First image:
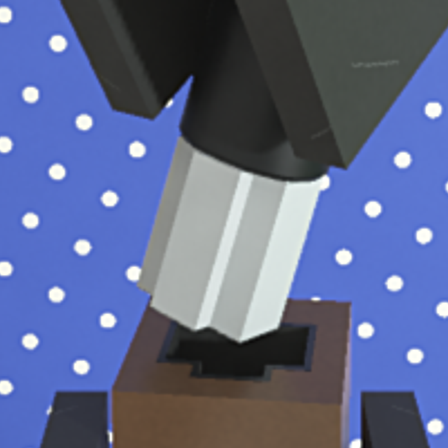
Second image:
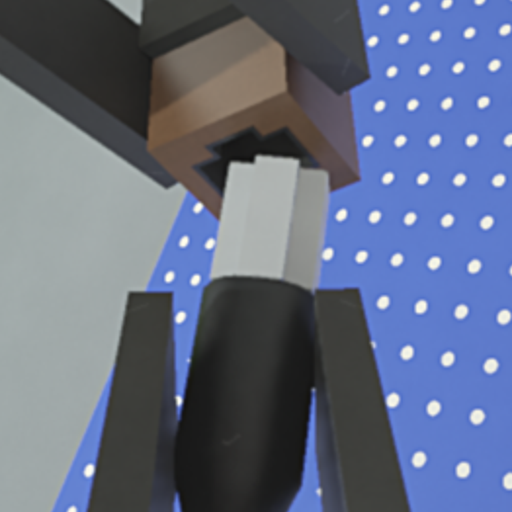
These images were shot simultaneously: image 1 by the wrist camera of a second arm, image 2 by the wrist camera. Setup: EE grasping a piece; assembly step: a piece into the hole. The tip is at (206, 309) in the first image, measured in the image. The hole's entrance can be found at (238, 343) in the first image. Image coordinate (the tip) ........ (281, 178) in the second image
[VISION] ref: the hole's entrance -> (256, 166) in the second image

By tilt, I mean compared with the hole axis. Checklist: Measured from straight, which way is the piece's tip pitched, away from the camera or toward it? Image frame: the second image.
The tip is pitched 13° toward the camera.
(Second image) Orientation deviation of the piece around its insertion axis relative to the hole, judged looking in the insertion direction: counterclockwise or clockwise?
clockwise
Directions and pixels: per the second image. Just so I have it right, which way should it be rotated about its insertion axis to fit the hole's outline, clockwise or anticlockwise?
Anticlockwise
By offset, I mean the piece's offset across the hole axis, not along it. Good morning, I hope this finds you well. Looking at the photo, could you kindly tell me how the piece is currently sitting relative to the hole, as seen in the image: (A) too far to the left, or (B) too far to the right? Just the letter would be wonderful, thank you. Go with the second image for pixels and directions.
B
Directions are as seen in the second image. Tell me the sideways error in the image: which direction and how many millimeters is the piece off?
Right, 3.0 mm
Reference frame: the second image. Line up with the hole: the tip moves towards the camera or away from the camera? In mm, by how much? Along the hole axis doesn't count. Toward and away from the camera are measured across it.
away, 0.9 mm
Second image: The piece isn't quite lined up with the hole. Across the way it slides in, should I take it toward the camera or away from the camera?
away
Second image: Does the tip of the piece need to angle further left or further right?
Further left
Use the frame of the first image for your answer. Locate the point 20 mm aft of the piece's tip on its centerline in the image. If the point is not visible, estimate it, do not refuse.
(267, 101)
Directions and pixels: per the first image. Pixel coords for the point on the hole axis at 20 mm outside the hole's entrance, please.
(237, 133)
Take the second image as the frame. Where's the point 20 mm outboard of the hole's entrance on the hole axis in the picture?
(260, 304)
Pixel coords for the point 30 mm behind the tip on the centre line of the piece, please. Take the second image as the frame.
(242, 431)
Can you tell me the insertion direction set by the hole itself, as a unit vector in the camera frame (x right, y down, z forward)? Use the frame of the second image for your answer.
[-0.01, -0.66, 0.76]
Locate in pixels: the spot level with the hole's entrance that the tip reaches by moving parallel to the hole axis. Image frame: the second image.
(280, 160)
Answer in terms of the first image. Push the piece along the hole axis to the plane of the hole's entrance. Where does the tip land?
(206, 337)
